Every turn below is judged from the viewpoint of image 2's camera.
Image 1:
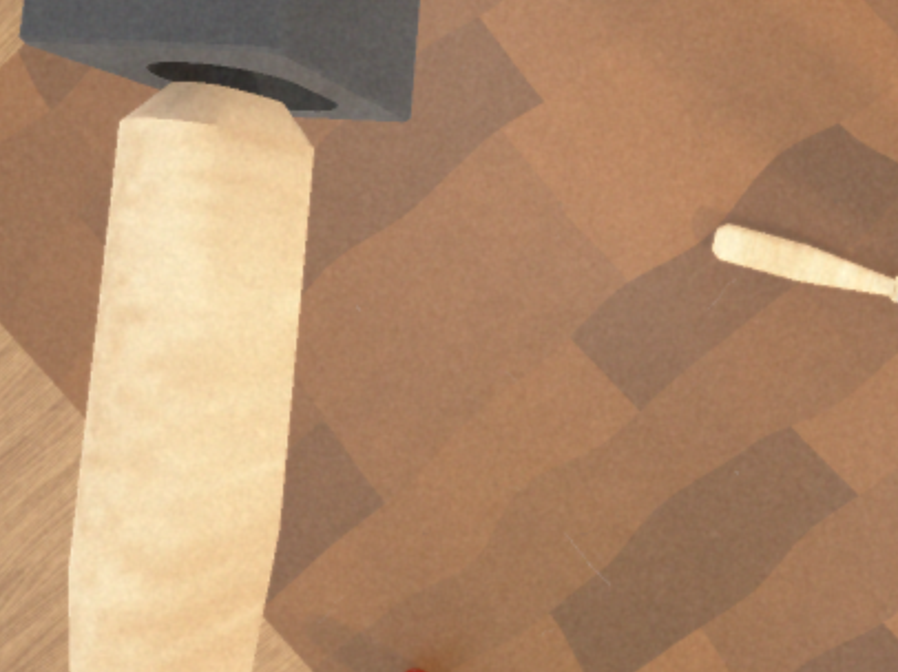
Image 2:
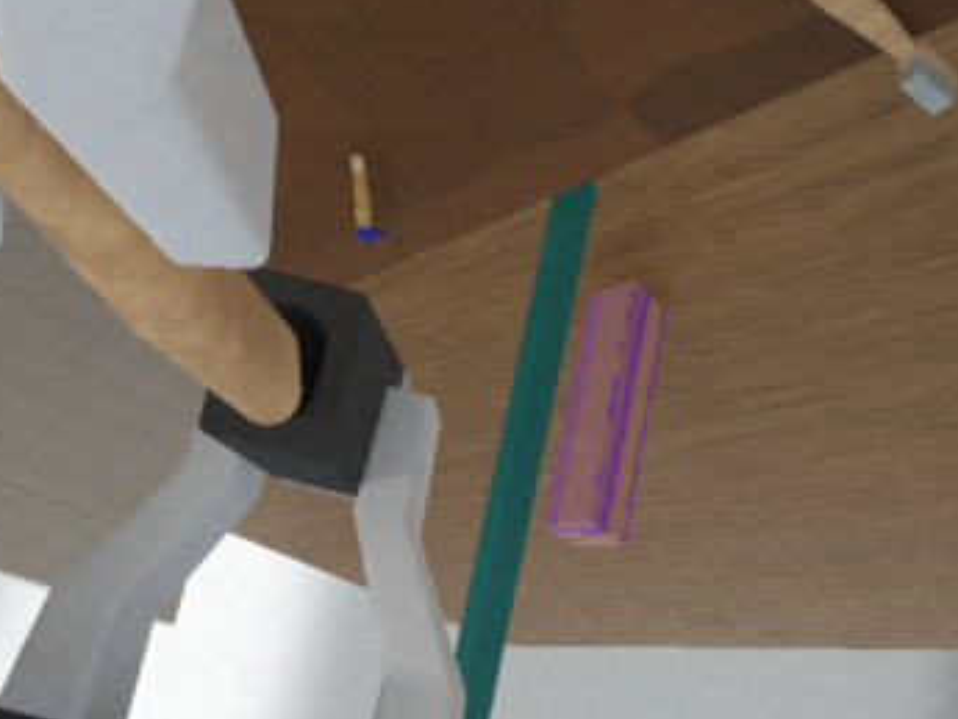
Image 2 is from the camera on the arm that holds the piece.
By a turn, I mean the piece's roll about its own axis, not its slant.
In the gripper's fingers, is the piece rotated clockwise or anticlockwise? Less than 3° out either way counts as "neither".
anticlockwise
